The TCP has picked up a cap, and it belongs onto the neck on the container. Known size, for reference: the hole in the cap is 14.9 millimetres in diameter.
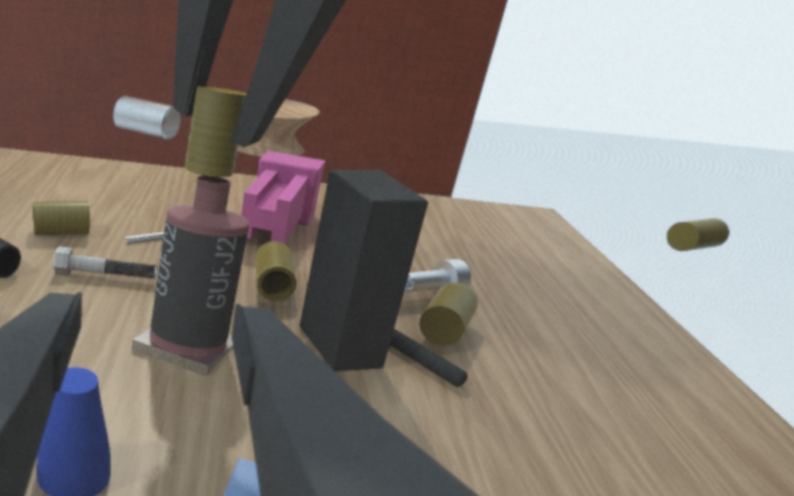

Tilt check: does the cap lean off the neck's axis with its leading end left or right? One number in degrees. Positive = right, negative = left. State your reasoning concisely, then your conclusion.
Leading end at (208, 171)
30 mm back along its center line: (221, 93)
If it were straight, that would be at (221, 92)
The difference has a component of 0.5 px right
At about 2.66 px/mm, that's 0.5 / 2.66 = 0.2 mm
Its rear end leans asin(0.2 / 30) = 0° that way
Final answer: 0
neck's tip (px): (214, 179)
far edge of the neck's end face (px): (214, 176)
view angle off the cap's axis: 80 degrees
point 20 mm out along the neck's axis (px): (222, 128)

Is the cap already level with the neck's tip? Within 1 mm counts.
no
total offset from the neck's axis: 3.0 mm
